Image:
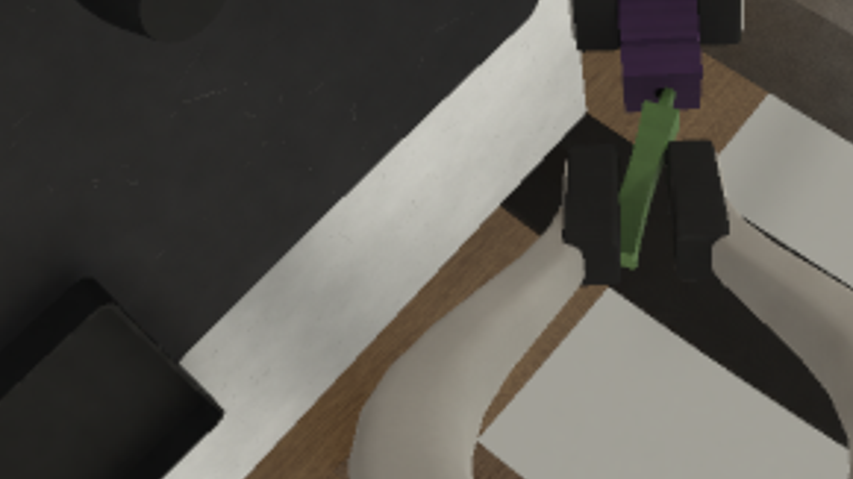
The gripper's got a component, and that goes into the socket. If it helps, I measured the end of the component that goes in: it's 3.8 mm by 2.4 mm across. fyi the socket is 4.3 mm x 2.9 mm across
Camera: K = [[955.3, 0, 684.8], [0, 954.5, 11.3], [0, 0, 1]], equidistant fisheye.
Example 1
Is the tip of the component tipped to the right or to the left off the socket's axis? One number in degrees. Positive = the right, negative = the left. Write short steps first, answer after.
Tip at [669, 91]
30 mm back along its center line: [623, 236]
If it were straight, that would be at [680, 242]
The difference has a component of 56.8 px to the left
At about 5.6 px/mm, that's 56.8 / 5.6 = 10.1 mm
Its rear end leans asin(10.1 / 30) = 20° that way, so its tip points to the right
Final answer: +20
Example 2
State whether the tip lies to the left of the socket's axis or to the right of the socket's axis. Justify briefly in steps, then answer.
Tip at [669, 91], socket at [662, 93]
Gap along the axis ≈ 0.5 mm
Pushed straight in, it lands at [669, 88]
Its miss has a component of 7.3 px to the right
Scale that way ≈ 5.22 px/mm
Offset = 7.3 / 5.22 = 1.4 mm
Final answer: Right
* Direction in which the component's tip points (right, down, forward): [0.27, -0.84, 0.47]
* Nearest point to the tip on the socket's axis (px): [662, 95]
